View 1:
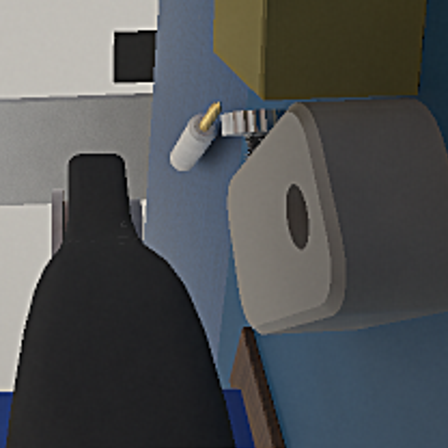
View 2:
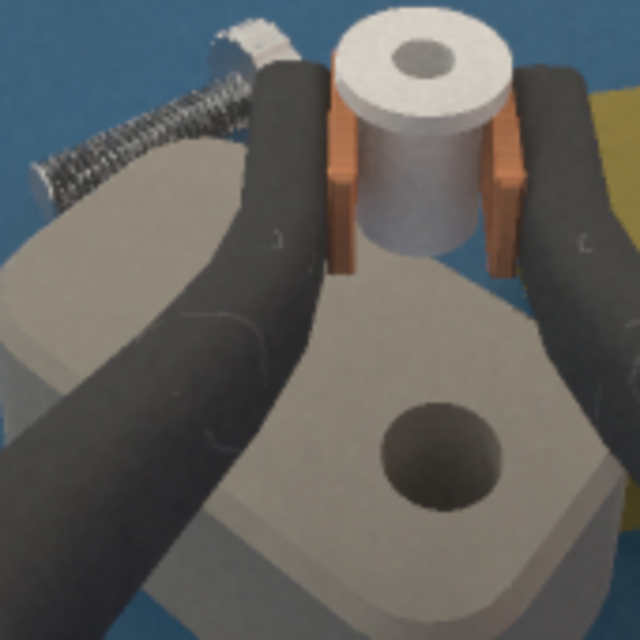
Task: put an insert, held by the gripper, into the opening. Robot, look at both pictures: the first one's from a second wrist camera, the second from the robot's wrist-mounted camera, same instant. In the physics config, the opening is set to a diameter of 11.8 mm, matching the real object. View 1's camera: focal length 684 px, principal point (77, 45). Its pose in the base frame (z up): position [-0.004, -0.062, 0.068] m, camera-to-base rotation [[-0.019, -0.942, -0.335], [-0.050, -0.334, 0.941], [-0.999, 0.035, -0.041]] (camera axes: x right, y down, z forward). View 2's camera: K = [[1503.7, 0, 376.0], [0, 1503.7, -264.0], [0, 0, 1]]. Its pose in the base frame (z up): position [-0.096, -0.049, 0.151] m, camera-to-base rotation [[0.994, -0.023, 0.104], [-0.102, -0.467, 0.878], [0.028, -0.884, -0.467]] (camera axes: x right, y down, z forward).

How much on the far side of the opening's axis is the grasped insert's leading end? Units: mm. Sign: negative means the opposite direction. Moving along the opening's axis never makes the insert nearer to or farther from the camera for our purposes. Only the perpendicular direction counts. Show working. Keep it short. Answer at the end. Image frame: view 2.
View 2: tip at (416, 211), opening at (441, 454)
View 1: tip at (140, 228), opening at (296, 216)
Let g be the gap along the axis, d the offset away from view 2's camera, and s the offset to the right in view 2
s ≈ -3.8 mm
In view 2 it looks 19.2 mm out along the axis: 0.6 g + 0.8 d + 0.02 s = 19.2
In view 1 it looks 28.5 mm out along the axis: 0.95 g + 0.23 d - 0.23 s = 28.5
Solving: g = 28.4 mm, d = 2.8 mm
=> +2.8
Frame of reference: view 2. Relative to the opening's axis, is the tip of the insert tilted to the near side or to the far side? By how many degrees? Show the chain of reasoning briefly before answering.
Tip at (416, 211)
10 mm back along its center line: (420, 122)
If it were straight, that would be at (421, 125)
The difference has a component of 3.7 px to the far side
At about 8.08 px/mm, that's 3.7 / 8.08 = 0.5 mm
Its tail end leans asin(0.5 / 10) = 3° that way, so its tip points to the near side
=> 3° to the near side
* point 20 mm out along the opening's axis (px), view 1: (190, 221)
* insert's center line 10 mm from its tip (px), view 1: (88, 229)
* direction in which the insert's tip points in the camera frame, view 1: [1.00, -0.02, 0.00]
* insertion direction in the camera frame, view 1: [1.00, -0.03, 0.04]
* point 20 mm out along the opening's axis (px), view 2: (452, 307)
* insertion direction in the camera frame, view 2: [-0.03, 0.88, 0.47]
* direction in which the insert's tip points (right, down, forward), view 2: [-0.03, 0.90, 0.43]
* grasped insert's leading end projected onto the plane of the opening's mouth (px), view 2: (404, 427)
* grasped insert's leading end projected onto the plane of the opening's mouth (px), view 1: (289, 221)
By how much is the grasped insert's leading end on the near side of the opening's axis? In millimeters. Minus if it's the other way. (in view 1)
-4.5
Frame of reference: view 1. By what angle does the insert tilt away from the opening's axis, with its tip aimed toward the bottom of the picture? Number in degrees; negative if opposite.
+2
